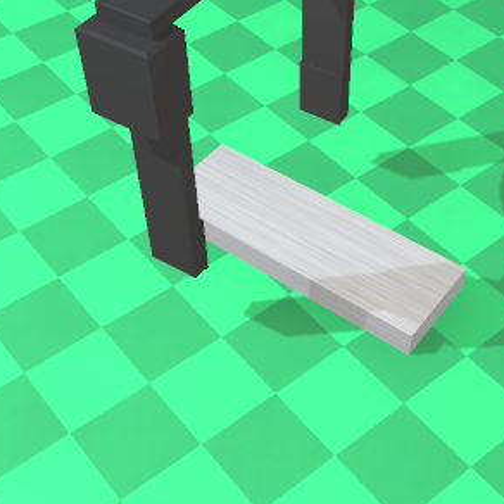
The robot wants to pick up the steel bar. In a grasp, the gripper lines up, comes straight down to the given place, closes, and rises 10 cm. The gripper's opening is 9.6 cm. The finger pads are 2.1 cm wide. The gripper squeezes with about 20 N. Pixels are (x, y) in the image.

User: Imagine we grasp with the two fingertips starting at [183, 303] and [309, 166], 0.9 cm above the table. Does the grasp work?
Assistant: Yes.
